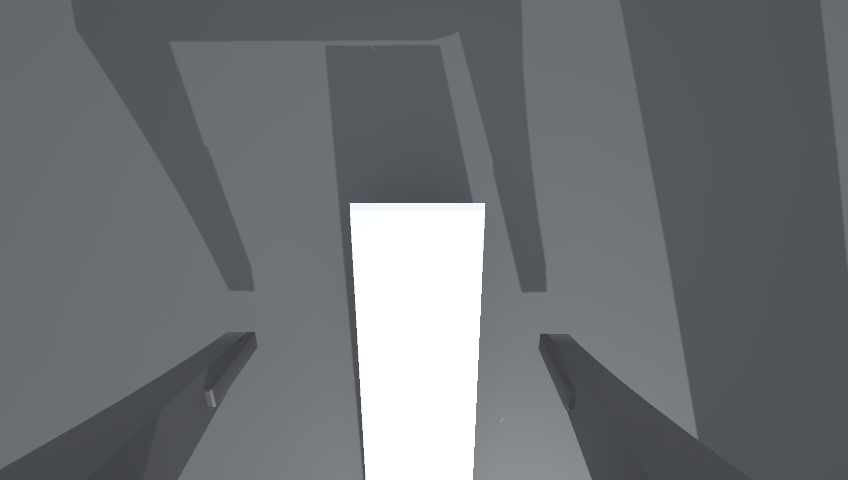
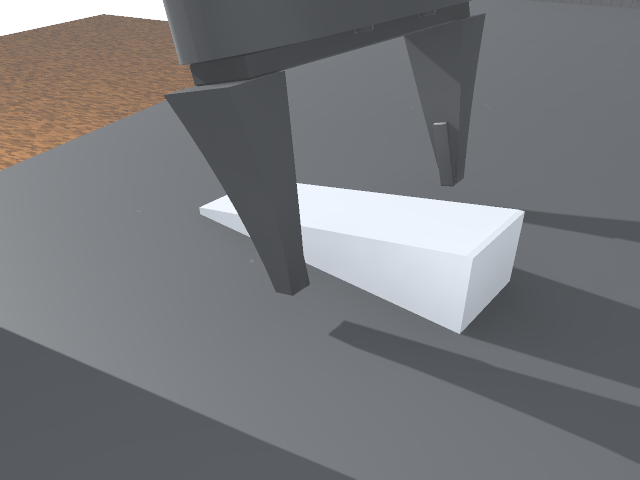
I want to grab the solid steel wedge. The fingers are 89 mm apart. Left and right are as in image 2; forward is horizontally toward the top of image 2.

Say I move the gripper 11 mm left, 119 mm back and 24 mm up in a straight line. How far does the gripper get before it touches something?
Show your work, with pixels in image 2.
Path of the gripper's tip: (385, 227) to (401, 475)
Height above the table: 9 mm to 34 mm
After 42 mm, a finger hits the solid steel wedge at (453, 202).
Answer: About 42 mm
